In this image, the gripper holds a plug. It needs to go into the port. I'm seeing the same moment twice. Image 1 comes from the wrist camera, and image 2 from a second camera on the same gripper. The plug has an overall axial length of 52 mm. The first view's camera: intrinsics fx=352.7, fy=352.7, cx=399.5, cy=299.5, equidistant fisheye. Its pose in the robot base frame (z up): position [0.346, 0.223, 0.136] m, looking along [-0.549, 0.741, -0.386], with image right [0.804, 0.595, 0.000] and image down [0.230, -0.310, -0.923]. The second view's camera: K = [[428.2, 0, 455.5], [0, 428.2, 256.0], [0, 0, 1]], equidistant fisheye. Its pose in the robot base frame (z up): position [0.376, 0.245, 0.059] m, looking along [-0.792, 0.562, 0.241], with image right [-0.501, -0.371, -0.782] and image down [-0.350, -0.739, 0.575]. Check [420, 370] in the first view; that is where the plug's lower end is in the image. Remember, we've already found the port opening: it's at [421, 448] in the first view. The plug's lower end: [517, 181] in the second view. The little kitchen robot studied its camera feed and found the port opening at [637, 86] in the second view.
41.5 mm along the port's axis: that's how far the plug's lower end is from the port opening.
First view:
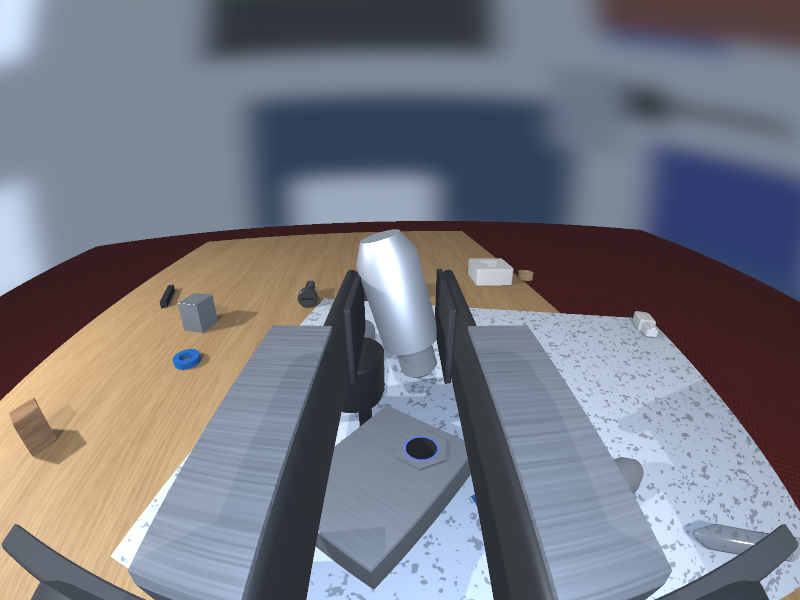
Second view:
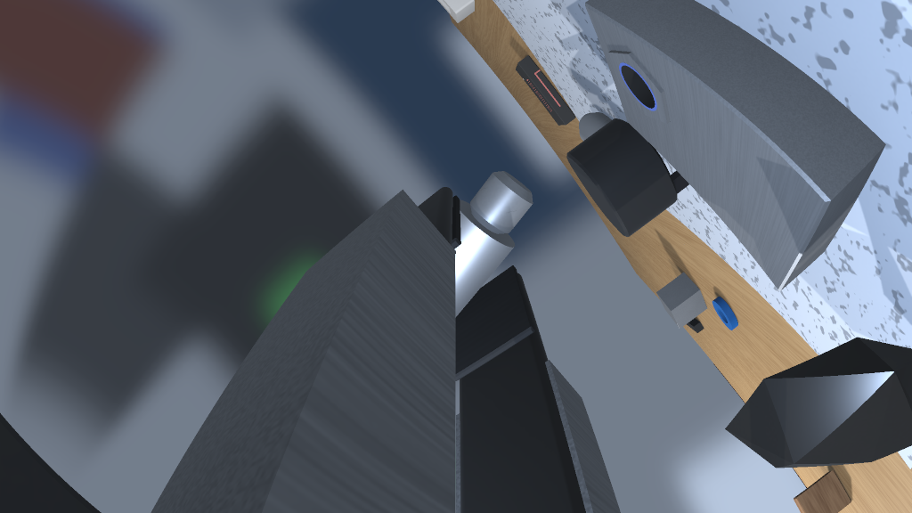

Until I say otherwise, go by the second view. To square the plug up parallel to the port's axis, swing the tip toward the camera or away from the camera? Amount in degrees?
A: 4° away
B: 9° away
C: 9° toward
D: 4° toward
A
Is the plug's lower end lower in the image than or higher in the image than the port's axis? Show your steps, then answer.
Tip at [517, 181], port at [637, 86]
Gap along the axis ≈ 41.5 mm
Pushed straight in, it lands at [640, 92]
Its miss has a component of 5.5 px down in the image
Scale that way ≈ 3.81 px/mm
Offset = 5.5 / 3.81 = 1.4 mm
So: Lower
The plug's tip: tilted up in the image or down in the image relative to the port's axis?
Up
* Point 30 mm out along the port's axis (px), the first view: [424, 395]
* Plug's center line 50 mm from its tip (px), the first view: [381, 242]
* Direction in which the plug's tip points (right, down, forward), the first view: [0.27, 0.89, 0.37]
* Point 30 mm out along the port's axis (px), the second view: [549, 151]
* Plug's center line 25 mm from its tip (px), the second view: [461, 253]
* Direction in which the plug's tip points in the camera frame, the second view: [0.59, -0.75, -0.31]
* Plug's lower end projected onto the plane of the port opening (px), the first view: [417, 447]
